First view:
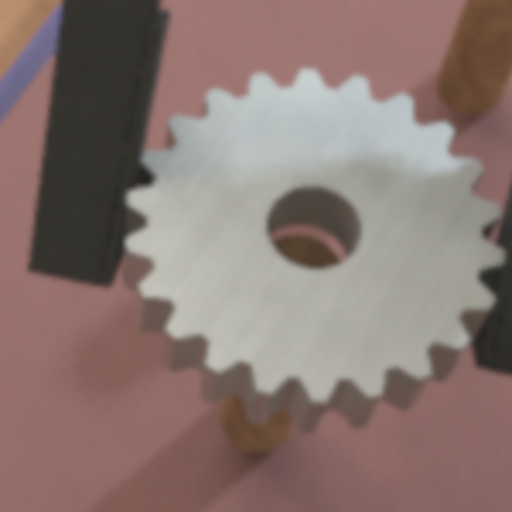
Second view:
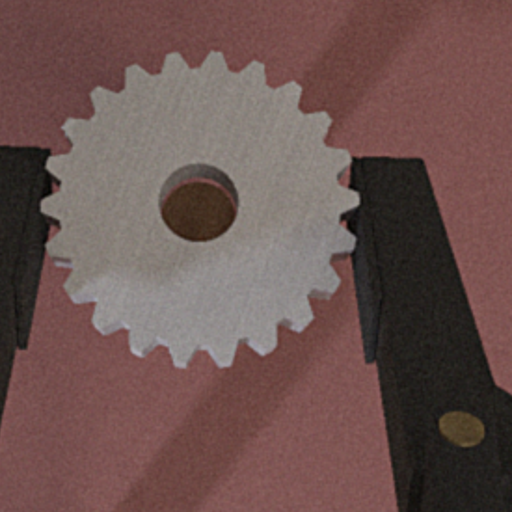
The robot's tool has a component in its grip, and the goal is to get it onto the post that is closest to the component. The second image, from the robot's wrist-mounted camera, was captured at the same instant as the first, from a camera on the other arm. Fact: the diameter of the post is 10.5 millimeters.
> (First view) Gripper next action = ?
It's lined up and straight, so slide it straight on.
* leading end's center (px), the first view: (302, 265)
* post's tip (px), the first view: (299, 273)
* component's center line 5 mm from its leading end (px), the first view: (308, 245)
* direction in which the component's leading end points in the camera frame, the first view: [0.02, 0.43, 0.90]
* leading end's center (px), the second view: (198, 215)
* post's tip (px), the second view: (198, 218)
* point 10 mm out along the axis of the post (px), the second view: (198, 204)
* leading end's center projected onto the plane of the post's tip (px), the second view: (198, 218)
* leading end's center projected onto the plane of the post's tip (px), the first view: (300, 273)
